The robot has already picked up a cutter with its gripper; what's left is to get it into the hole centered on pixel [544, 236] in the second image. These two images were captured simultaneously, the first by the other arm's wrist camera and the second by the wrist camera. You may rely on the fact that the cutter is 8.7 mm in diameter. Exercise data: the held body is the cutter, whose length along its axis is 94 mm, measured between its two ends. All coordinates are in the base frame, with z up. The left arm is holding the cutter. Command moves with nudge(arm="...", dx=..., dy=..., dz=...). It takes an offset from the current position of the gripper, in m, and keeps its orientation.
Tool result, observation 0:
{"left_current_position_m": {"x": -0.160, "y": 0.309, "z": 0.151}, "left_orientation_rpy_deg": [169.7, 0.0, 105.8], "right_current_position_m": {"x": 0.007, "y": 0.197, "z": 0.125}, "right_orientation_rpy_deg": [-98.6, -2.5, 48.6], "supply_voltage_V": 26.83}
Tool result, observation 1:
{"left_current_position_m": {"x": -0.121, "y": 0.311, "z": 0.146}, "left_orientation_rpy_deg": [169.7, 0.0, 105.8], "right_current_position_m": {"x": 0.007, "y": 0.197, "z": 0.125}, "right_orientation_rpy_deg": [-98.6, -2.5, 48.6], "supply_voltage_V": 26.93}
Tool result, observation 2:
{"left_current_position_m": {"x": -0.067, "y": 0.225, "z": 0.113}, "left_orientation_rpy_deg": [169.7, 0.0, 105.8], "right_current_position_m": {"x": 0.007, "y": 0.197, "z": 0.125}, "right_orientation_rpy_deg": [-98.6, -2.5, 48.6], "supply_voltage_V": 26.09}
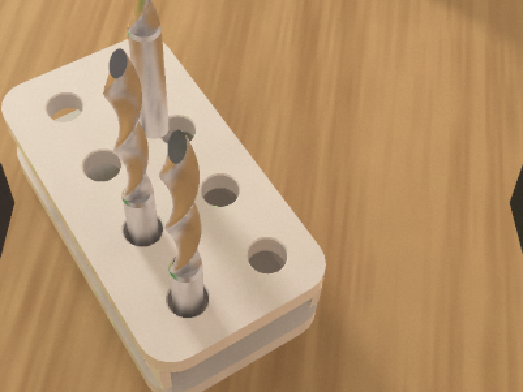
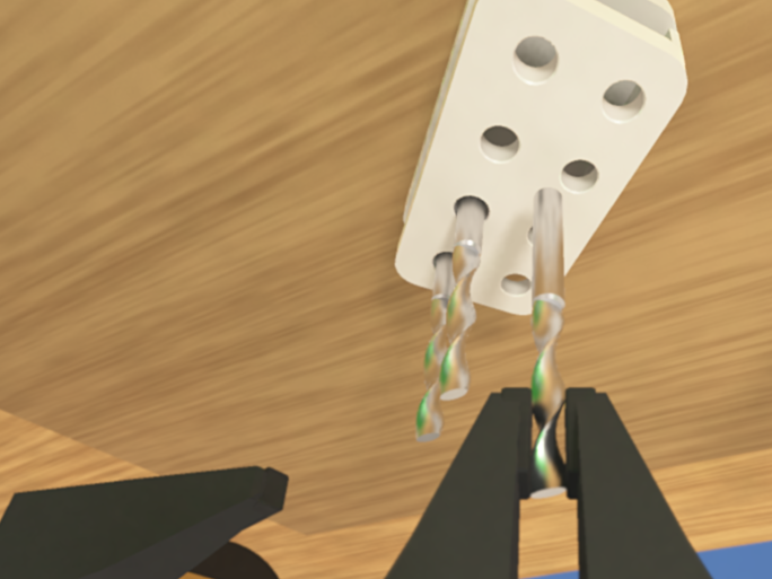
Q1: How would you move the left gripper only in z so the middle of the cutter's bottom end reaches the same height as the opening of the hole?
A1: nudge(arm="left", dx=0.000, dy=0.000, dz=-0.010)
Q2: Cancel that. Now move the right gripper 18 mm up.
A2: nudge(arm="right", dx=0.000, dy=0.000, dz=0.018)
